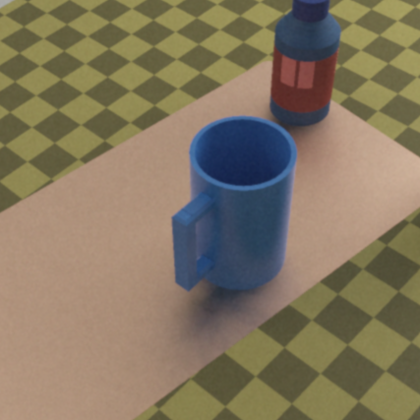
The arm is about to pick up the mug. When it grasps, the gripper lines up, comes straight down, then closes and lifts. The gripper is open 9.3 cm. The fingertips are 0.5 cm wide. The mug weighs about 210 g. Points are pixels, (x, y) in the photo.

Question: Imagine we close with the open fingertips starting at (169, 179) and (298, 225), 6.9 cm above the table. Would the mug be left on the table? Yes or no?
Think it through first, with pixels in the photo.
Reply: Way in: clear.
The fingers overlap it by 3.2 cm from their tips.
Width at the pads: 6.2 cm
Once gripped, the pads press on it about 20° from head-on.
Weight: about 210 g
Center of mass: (234, 216), 0.9 cm horizontally from the middle of where it's gripped
The pads can hold that.
Answer: No
